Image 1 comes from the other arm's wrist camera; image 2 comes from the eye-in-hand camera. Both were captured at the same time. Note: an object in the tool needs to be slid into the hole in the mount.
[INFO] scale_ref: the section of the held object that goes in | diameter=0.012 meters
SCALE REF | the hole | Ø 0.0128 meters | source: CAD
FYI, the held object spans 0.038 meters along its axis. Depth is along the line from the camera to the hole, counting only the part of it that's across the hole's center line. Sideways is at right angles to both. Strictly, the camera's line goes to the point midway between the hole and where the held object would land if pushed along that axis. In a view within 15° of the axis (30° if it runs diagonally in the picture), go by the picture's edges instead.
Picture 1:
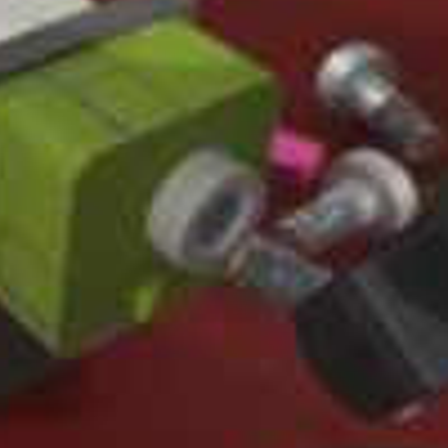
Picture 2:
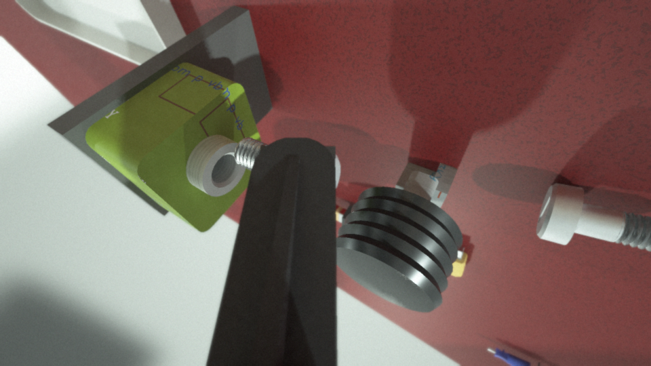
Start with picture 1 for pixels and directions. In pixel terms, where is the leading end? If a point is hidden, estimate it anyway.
(248, 260)
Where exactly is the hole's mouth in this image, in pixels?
(223, 223)
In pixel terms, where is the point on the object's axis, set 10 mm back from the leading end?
(293, 286)
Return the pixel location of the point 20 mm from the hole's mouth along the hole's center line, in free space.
(306, 283)
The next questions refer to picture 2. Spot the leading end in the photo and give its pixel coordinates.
(245, 151)
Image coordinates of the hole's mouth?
(226, 170)
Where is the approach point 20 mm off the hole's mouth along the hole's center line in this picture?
(266, 192)
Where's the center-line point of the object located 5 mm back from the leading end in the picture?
(254, 155)
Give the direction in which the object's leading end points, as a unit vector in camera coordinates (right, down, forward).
[-0.84, -0.36, 0.42]
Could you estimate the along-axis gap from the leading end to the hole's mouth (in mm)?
4 mm
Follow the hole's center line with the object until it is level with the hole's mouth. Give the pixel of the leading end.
(238, 147)
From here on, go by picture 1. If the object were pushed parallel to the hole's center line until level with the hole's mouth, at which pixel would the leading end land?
(234, 249)
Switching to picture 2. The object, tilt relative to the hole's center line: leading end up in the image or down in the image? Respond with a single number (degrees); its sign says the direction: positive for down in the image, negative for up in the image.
2
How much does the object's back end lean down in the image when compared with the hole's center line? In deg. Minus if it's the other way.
-2
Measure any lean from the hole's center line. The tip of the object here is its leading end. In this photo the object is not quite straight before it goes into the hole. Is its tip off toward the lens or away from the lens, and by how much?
Away from the lens, 8°
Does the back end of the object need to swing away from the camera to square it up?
Yes
